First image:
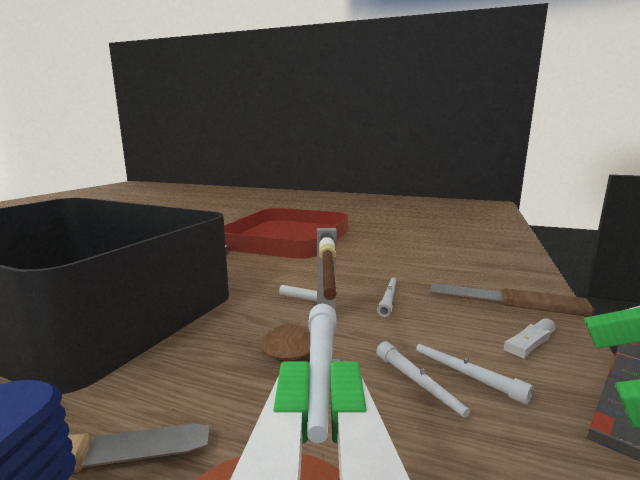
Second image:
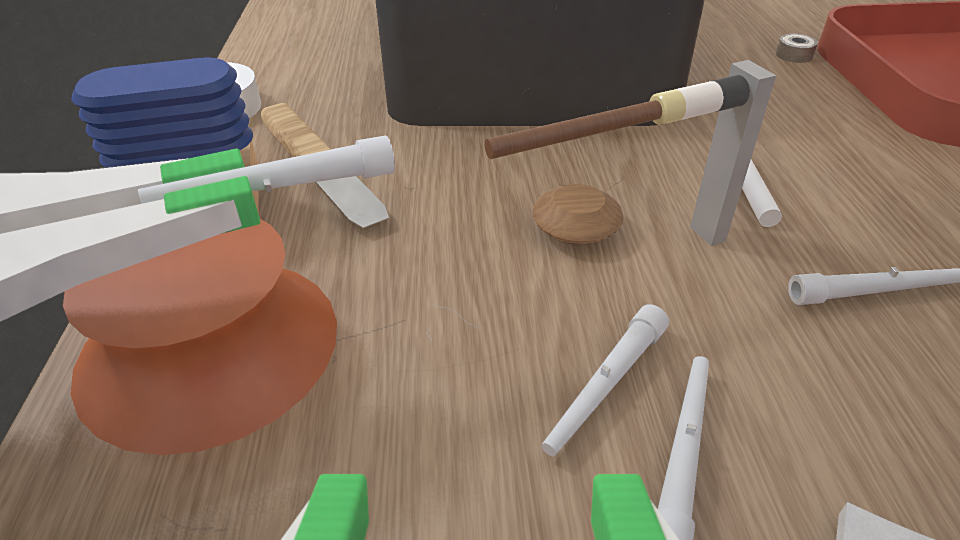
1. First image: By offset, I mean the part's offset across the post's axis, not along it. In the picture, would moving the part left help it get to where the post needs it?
No
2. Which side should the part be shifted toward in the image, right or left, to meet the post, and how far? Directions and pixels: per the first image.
Right, 3 mm
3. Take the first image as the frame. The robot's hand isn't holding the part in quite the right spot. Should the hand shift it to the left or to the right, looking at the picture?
It should shift it to the right.
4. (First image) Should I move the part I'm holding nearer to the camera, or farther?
I should move it farther.
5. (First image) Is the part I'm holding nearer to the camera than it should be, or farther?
It's nearer than it should be.
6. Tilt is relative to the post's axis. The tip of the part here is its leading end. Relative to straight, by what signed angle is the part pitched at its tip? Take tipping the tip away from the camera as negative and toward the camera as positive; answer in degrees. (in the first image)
-2.2°
